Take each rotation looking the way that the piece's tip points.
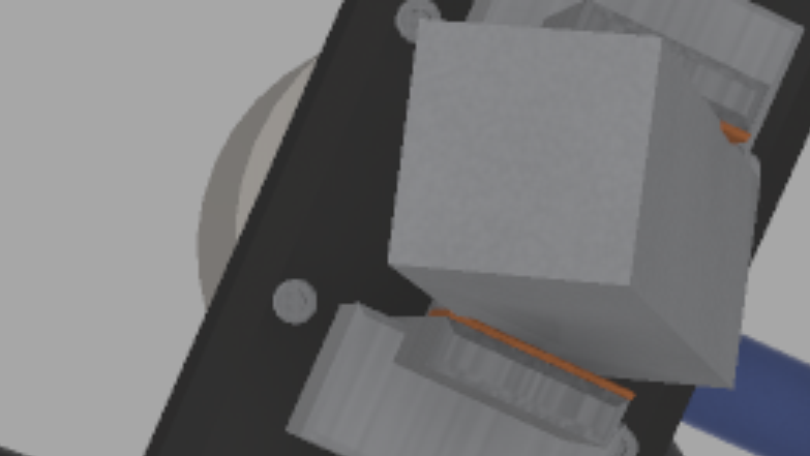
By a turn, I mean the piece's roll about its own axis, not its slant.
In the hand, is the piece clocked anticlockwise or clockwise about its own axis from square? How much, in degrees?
17° clockwise

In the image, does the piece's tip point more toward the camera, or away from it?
toward
